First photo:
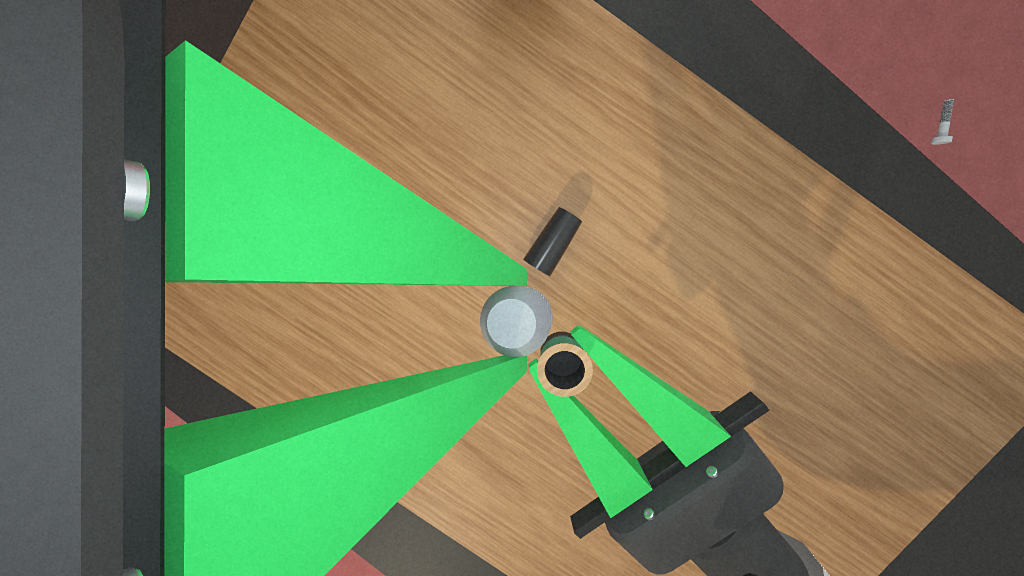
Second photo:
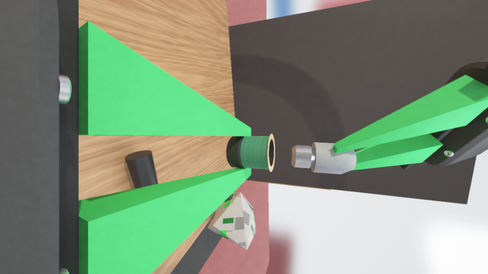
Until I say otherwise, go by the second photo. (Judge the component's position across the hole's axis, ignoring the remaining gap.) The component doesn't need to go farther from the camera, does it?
No, it doesn't.
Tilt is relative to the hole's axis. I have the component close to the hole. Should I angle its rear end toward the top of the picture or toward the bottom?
Top
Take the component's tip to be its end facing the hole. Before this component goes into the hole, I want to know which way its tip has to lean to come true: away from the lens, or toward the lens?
Away from the lens
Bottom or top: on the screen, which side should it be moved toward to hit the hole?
top
